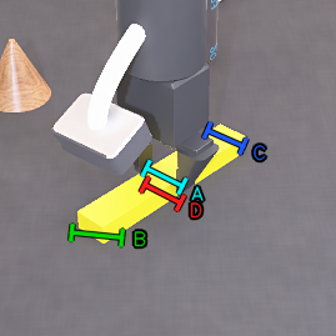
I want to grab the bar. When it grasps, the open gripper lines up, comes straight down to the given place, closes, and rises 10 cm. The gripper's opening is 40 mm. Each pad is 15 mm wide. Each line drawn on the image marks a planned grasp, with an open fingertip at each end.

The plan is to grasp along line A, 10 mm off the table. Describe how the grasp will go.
It's held firmly, and lifts cleanly.
